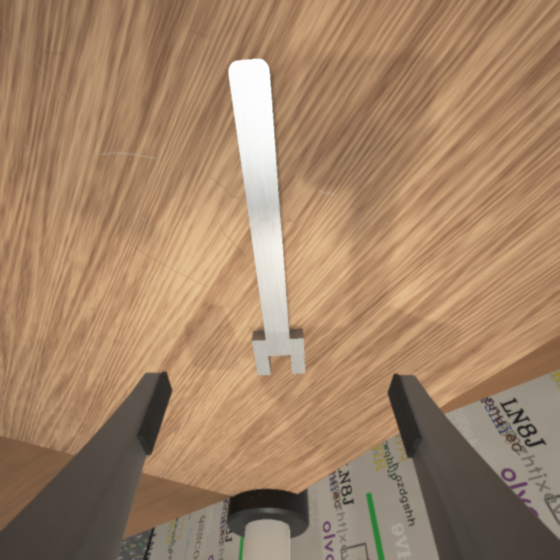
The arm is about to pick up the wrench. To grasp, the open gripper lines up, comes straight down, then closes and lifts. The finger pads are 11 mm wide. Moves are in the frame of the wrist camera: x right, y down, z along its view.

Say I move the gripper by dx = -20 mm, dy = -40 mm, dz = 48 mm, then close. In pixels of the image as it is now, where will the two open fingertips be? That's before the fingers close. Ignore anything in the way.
(163, 275) and (318, 276)

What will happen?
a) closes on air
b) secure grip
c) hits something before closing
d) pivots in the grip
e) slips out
b
